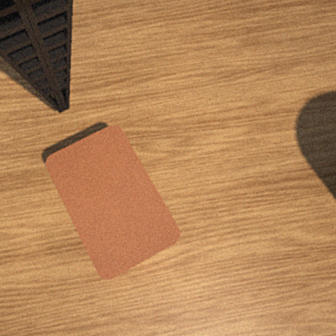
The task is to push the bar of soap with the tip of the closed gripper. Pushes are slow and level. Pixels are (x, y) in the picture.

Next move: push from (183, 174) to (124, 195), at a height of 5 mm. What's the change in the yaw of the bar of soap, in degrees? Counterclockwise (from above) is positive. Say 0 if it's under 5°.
0
